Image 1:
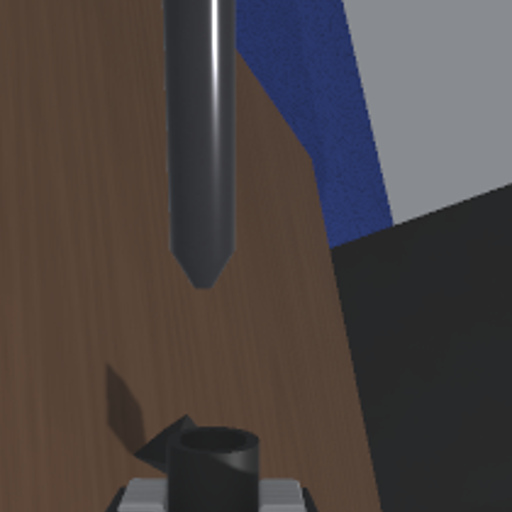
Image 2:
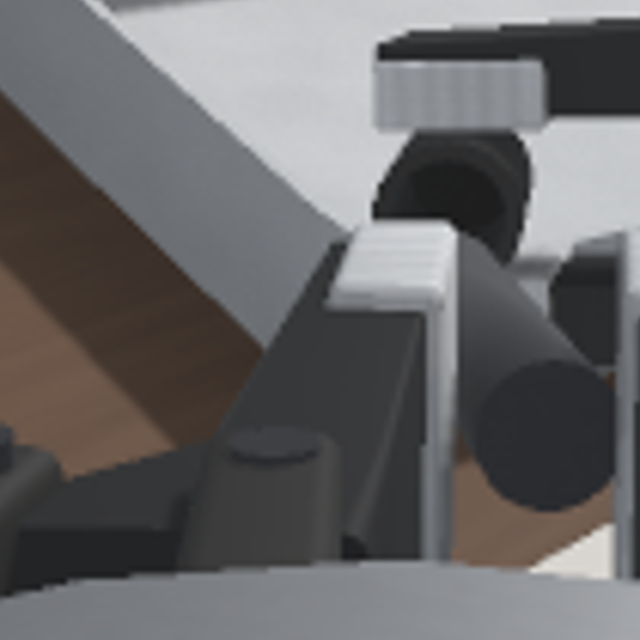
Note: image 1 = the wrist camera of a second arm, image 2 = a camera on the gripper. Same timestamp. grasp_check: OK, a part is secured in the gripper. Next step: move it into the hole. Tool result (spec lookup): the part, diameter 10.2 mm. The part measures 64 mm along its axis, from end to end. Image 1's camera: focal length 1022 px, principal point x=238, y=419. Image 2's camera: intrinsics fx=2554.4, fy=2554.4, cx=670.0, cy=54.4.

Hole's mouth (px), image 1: x=213, y=439
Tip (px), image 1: x=203, y=286
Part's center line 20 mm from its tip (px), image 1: x=201, y=159
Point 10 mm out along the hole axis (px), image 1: x=213, y=381
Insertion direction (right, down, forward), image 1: [-0.01, 0.96, 0.28]
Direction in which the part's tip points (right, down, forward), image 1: [0.00, 0.89, 0.45]
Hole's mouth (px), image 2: x=448, y=217
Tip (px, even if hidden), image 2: x=435, y=275
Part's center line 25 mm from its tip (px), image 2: x=472, y=326
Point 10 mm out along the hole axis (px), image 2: x=442, y=232
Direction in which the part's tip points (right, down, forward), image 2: [-0.21, -0.08, 0.97]
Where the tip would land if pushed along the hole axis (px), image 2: x=451, y=233
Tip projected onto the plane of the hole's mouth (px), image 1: x=203, y=440
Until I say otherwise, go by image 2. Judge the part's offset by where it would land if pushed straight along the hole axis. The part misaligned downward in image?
Yes
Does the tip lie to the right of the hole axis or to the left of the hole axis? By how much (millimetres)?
0.3 mm right
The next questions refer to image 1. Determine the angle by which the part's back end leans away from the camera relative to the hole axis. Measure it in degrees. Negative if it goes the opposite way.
-10
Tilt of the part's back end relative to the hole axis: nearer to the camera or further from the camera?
Nearer
